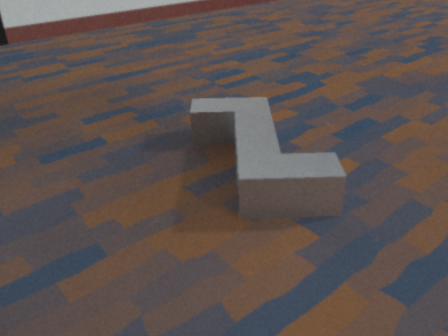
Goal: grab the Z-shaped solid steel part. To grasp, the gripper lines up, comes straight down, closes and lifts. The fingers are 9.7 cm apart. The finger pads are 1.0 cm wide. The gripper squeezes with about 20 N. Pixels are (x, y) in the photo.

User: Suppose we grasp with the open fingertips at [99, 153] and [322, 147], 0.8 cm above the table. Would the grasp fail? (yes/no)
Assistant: no
